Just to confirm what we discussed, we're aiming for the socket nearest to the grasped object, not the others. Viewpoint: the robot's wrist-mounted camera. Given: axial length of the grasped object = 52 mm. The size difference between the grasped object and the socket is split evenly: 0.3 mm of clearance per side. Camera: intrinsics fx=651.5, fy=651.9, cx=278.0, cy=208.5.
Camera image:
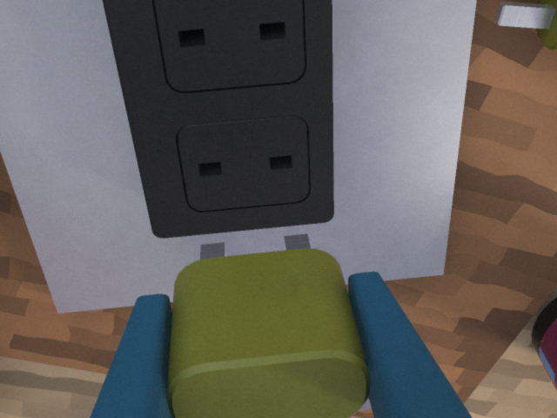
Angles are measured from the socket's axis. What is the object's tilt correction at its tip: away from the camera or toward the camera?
The tip needs 2° toward the camera.
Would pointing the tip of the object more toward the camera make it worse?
No
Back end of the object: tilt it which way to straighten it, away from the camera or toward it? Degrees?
Away from the camera, 2°
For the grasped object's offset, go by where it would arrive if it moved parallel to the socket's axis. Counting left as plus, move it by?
1 mm
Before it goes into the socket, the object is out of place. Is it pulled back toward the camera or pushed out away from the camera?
Pushed out
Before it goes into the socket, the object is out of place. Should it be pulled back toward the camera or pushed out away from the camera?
Pulled back
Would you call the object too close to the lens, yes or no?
No
